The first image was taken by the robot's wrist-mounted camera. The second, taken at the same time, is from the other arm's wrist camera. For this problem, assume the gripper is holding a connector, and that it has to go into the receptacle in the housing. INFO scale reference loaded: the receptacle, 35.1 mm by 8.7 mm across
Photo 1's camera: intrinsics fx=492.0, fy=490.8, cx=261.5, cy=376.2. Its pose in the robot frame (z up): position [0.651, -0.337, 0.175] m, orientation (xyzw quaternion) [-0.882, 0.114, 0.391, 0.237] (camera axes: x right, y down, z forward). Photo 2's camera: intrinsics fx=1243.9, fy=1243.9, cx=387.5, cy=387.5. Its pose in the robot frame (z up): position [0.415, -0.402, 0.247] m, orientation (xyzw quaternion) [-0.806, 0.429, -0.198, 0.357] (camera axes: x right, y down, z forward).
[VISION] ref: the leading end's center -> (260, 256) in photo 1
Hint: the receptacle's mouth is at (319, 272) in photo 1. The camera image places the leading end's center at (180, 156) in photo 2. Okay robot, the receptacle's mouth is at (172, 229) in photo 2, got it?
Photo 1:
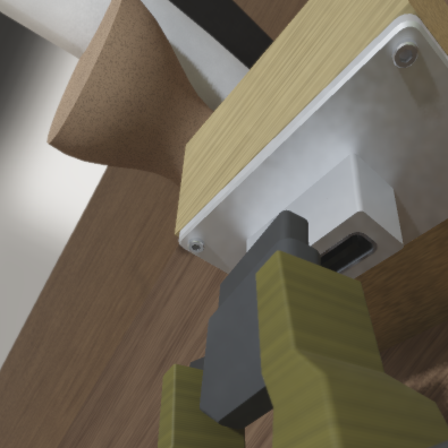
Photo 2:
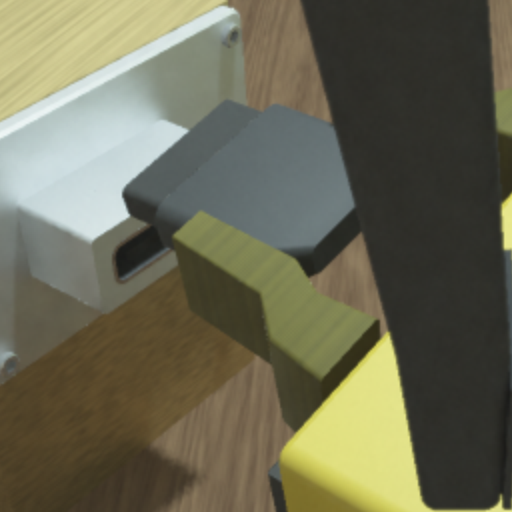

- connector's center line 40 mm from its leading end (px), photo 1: (254, 389)
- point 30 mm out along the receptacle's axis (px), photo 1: (325, 358)
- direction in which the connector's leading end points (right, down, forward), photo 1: [0.03, -0.87, 0.50]
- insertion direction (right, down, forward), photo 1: [0.01, -0.87, 0.49]
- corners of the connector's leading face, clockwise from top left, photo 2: (118, 189), (228, 95), (236, 125), (129, 219)
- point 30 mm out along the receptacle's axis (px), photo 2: (276, 277)
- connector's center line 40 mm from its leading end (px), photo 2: (331, 217)
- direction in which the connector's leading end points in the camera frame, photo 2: [-0.81, -0.38, 0.45]
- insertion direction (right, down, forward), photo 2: [-0.81, -0.40, 0.43]
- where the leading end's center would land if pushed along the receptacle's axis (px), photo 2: (157, 146)
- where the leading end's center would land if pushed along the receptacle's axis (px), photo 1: (260, 238)
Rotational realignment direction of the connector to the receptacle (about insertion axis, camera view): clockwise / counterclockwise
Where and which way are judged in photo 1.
clockwise
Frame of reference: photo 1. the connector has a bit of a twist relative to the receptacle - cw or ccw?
ccw
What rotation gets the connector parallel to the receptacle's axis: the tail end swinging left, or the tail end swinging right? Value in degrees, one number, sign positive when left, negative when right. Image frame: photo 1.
-1
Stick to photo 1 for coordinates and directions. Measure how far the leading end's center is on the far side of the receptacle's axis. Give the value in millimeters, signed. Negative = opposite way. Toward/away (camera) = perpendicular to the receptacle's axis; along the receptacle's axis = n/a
-15
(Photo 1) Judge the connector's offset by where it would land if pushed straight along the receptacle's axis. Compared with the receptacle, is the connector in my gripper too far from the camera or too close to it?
It's too close to the camera.
